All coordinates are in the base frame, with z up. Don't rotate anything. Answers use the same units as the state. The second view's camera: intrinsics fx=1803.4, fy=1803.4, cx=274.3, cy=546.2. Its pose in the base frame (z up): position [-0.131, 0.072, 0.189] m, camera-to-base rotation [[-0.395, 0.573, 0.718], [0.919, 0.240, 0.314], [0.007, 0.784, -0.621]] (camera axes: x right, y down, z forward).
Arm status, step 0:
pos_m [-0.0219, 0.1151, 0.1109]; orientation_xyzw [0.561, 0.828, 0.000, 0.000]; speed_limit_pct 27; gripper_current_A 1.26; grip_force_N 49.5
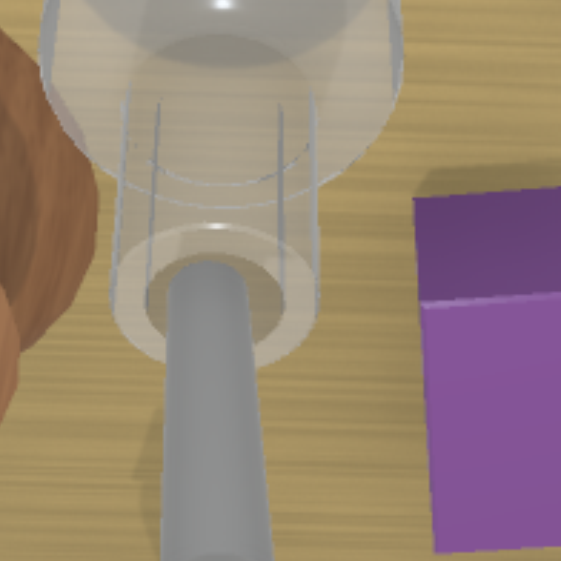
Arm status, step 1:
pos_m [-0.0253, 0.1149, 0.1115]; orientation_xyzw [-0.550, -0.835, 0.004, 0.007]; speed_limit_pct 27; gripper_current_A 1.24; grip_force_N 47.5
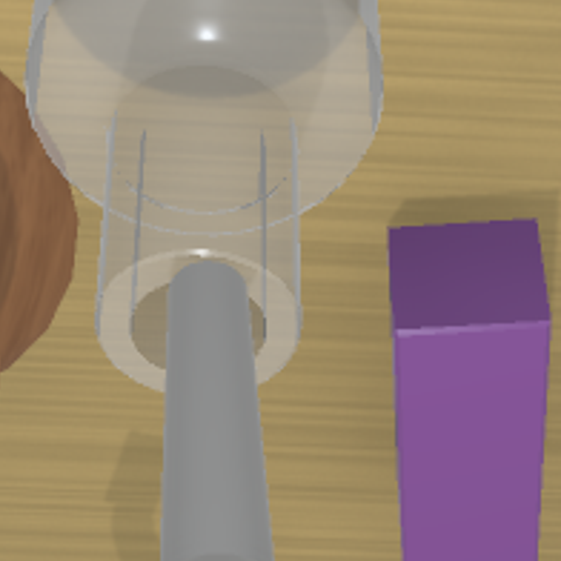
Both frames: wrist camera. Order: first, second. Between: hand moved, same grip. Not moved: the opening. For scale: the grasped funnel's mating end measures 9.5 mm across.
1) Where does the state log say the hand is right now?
[-0.0253, 0.1149, 0.1115]
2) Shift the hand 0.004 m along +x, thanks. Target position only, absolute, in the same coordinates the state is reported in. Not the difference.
[-0.0213, 0.1149, 0.1115]
